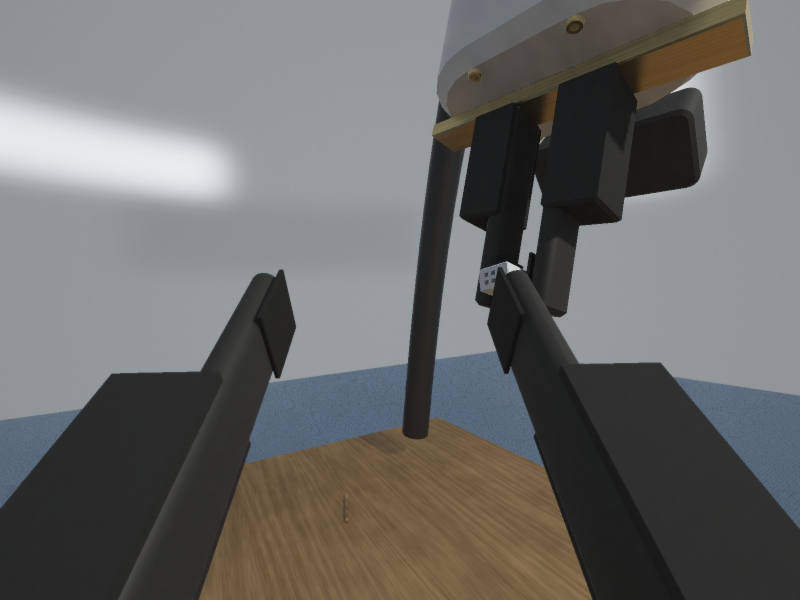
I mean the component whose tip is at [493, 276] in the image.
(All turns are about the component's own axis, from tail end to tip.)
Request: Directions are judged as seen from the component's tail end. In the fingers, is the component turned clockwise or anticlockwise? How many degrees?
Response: Clockwise, 15 deg

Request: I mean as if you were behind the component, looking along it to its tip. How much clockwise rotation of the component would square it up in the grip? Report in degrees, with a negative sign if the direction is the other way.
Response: -15

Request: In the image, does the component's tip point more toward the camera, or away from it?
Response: Toward
